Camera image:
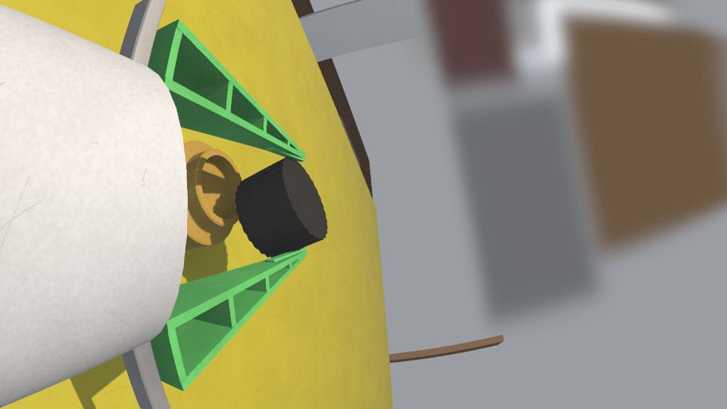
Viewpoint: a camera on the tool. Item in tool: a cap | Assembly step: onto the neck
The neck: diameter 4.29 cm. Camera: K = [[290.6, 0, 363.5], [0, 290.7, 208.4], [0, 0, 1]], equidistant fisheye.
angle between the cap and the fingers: 91°
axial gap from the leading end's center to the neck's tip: 0.011 m
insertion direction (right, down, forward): [-0.97, 0.19, 0.18]
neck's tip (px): [222, 186]
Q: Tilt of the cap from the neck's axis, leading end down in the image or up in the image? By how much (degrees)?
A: 11° down
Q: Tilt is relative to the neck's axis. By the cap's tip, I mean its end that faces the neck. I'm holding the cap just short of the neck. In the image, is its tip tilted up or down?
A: Down
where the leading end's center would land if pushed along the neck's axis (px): [246, 221]
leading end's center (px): [262, 218]
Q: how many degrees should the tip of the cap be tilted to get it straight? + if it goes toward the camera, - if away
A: -2°
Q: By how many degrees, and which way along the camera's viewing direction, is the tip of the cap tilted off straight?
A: 2° toward the camera
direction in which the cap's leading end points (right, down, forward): [-0.91, 0.38, 0.16]
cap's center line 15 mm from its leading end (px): [283, 207]
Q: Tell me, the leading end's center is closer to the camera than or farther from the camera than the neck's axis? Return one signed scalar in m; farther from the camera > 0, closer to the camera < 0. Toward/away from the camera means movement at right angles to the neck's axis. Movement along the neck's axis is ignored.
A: 0.015
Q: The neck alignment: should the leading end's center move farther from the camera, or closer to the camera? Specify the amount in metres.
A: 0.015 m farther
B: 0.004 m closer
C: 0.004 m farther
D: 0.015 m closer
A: D
